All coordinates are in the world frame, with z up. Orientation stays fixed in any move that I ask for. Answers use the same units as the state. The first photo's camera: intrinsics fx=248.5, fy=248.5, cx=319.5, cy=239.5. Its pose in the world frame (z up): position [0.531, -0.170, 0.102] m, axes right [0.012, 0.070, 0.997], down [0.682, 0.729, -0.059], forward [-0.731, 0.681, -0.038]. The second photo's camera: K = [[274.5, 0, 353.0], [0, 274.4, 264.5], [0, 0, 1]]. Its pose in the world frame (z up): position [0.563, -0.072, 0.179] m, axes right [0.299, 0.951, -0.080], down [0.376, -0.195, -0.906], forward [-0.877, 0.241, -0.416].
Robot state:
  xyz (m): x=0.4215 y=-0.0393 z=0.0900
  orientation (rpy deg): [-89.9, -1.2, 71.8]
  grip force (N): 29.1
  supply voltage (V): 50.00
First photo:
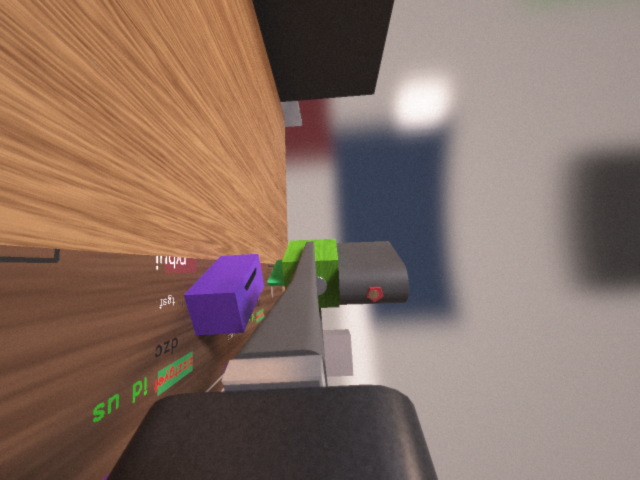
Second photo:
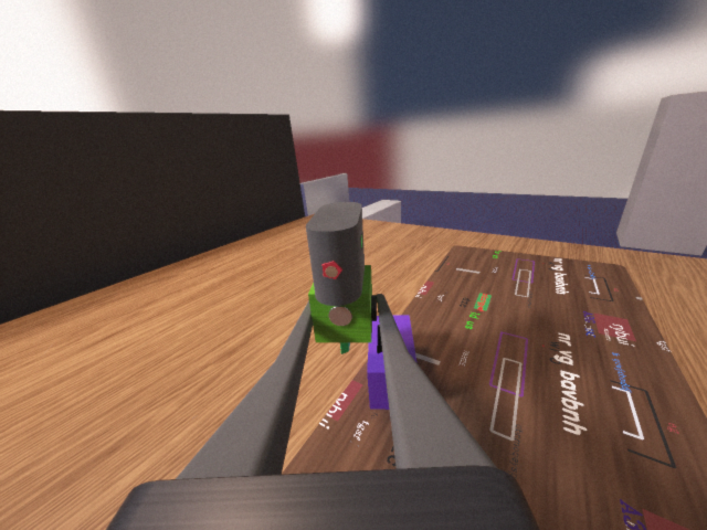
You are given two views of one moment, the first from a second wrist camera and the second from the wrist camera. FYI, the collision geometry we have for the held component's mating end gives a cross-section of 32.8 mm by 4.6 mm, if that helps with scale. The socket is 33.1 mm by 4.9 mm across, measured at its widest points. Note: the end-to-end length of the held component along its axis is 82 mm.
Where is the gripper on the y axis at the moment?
-0.0393 m
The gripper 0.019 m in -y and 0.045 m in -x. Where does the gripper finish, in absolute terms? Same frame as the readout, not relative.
x=0.3765 y=-0.0583 z=0.0900
